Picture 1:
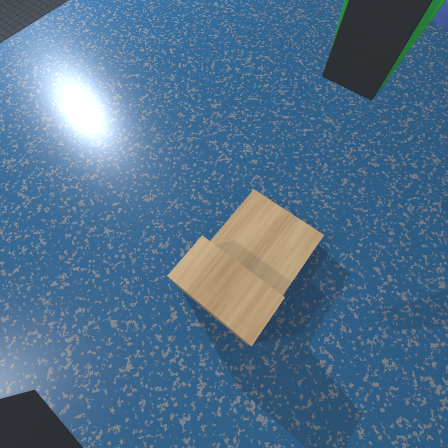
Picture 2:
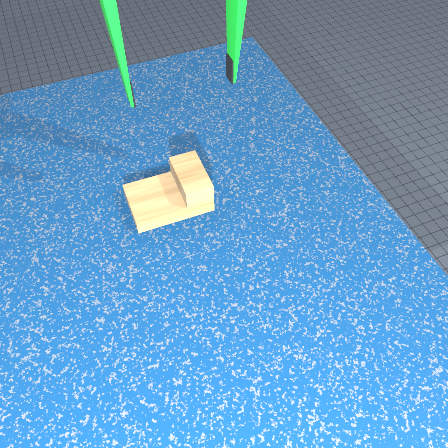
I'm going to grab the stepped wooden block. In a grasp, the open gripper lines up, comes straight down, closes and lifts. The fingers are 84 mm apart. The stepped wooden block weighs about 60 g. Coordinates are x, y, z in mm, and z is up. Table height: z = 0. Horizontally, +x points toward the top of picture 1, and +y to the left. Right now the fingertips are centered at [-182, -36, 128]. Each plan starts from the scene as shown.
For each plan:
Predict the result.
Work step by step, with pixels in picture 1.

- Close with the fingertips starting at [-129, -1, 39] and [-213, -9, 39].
Open fingertips: [170, 197] and [172, 360]
Their height above the table: 39 mm
Way in: clear.
Between the pads: nothing. They close 3 mm short of it.
Answer: The fingers miss it, and close on air.

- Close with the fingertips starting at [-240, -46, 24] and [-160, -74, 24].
Open fingertips: [255, 423] and [296, 256]
Their height above the table: 24 mm
Way in: clear.
The fingers overlap it by 12 mm from their tips.
They meet a corner or a slope.
That's too steep for friction to hold.
Answer: It slips out as the fingers close.

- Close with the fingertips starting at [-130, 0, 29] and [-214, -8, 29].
Open fingertips: [171, 207] and [173, 362]
Their height above the table: 29 mm
Way in: clear.
The fingers overlap it by 7 mm from their tips.
They meet a corner or a slope.
That's too steep for friction to hold.
Answer: It slips out as the fingers close.

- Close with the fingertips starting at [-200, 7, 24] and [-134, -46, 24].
Open fingertips: [150, 331] and [246, 215]
Their height above the table: 24 mm
Way in: clear.
The fingers overlap it by 12 mm from their tips.
Width at the pads: 27 mm
Once gripped, the pads press on it head-on.
Weight: about 60 g
Center of mass: [243, 269], 25 mm horizontally from the middle of where it's gripped
The pads can hold that.
Answer: It's held firmly, and lifts cleanly.

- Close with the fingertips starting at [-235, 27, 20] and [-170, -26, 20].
Open fingertips: [102, 408] and [213, 275]
Their height above the table: 20 mm
Way in: a finger hits the stepped wooden block at [204, 259].
Answer: A finger hits the stepped wooden block on the way in.
